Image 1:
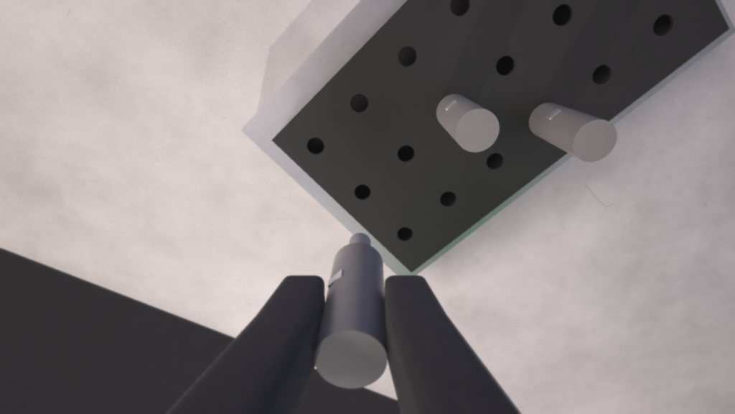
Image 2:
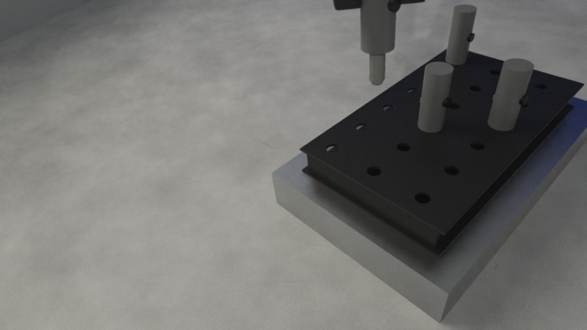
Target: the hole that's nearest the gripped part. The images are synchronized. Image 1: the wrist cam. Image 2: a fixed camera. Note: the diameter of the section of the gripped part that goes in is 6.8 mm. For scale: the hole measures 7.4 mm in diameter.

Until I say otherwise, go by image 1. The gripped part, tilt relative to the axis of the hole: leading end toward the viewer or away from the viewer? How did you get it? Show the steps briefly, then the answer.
If it were straight, the gripped part would be seen about 28° from end-on
It's seen about 26° from end-on
Its tail end leans 28 - 26 = 2° toward the viewer, so its leading end points away from the viewer
=> away

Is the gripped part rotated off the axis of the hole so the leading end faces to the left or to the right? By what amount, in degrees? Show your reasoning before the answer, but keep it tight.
Leading end at (360, 239)
50 mm back along its center line: (351, 347)
If it were straight, that would be at (356, 357)
The difference has a component of 4.7 px to the left
At about 4.95 px/mm, that's 4.7 / 4.95 = 0.9 mm
Its tail end leans asin(0.9 / 50) = 1° that way, so its leading end points to the right
=> 1 degree right

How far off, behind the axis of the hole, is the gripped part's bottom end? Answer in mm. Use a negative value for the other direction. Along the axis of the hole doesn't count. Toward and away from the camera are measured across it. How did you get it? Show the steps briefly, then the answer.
Image 1: leading end at (360, 239), hole at (362, 192)
Image 2: leading end at (376, 83), hole at (374, 171)
Let g be the gap along the axis, d the offset away from image 1's camera, and s the offset to the right in image 1
s ≈ -0.2 mm
In image 1 it looks 15.3 mm out along the axis: 0.36 g + 0.93 d = 15.3
In image 2 it looks 39.2 mm out along the axis: 0.74 g - 0.67 d + 0.1 s = 39.2
Solving: g = 50.3 mm, d = -3.0 mm
=> -3.0
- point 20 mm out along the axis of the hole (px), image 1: (361, 210)
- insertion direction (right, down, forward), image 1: [0.00, -0.40, 0.92]
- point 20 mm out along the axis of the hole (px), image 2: (375, 141)
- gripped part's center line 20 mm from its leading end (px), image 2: (377, 39)
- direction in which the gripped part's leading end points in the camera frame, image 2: [0.11, 0.77, 0.62]
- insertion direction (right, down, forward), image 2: [0.09, 0.75, 0.66]
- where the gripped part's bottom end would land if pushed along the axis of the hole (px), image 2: (372, 167)
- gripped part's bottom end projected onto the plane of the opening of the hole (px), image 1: (362, 185)

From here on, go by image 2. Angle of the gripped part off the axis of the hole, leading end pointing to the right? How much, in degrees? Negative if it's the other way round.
1
